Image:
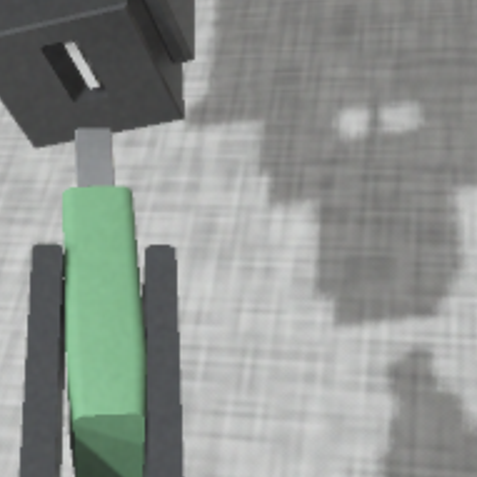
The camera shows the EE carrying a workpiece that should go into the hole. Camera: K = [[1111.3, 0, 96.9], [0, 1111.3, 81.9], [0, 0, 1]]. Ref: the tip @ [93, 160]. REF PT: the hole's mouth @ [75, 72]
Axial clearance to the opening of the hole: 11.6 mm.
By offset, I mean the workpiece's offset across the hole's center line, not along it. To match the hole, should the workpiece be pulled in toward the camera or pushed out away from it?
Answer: Pulled in
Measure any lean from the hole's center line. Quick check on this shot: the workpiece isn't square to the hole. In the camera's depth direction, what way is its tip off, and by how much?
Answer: Away from the camera, 8°
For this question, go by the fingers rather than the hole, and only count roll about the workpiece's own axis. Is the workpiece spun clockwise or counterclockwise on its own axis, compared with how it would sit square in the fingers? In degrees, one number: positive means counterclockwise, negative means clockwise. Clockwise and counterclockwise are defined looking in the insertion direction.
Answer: 0
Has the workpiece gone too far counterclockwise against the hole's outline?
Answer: No
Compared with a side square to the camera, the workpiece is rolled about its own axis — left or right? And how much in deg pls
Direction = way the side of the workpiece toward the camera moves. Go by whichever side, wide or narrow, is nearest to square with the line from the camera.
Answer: Right, 2°
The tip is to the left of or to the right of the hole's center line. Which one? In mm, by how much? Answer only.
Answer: Right, 2.5 mm
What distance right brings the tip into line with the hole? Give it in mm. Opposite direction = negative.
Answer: -2.5
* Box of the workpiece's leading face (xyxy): [74, 126, 111, 192]
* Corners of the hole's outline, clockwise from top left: [39, 46], [76, 38], [110, 96], [74, 103]
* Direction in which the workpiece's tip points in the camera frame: [-0.04, -0.69, 0.72]
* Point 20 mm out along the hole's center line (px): [71, 203]
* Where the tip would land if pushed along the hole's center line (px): [94, 87]
